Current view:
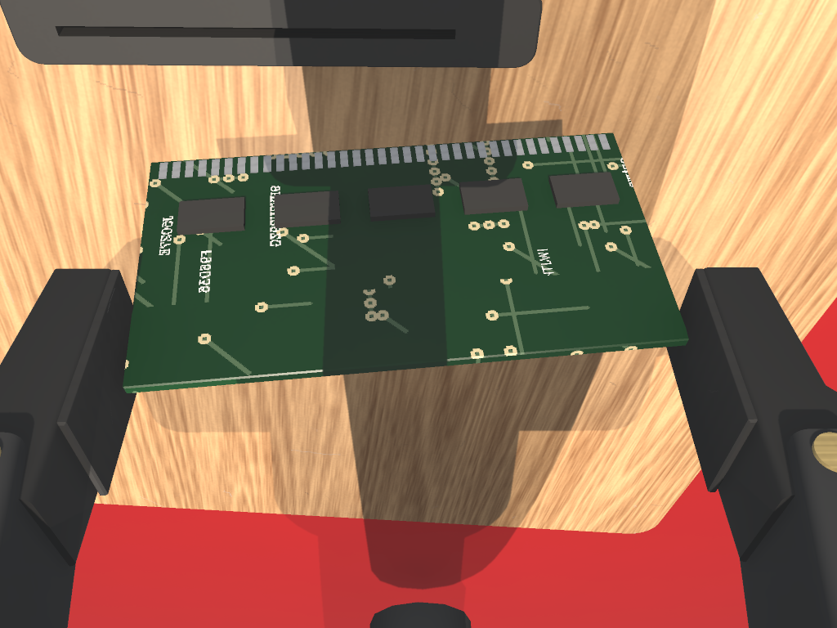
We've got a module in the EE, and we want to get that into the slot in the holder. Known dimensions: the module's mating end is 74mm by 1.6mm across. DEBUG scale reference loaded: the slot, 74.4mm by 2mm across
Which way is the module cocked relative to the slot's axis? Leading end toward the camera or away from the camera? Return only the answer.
toward

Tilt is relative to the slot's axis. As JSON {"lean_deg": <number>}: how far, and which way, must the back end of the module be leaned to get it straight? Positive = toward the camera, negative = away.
{"lean_deg": 5}

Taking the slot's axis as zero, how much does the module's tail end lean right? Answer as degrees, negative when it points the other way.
7

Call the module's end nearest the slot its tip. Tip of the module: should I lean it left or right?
Right.

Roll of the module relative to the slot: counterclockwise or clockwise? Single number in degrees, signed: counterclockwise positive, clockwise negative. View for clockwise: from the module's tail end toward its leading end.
0

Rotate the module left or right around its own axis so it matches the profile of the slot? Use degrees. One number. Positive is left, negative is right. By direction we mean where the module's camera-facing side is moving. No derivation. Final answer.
0
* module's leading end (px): (387, 150)
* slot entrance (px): (257, 32)
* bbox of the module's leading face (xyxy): [161, 132, 603, 168]
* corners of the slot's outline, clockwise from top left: (61, 26), (449, 29), (449, 39), (64, 36)
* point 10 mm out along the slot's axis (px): (249, 60)
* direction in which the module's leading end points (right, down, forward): [-0.11, -0.81, 0.58]
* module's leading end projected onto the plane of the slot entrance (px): (390, 43)
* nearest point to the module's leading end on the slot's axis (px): (229, 139)
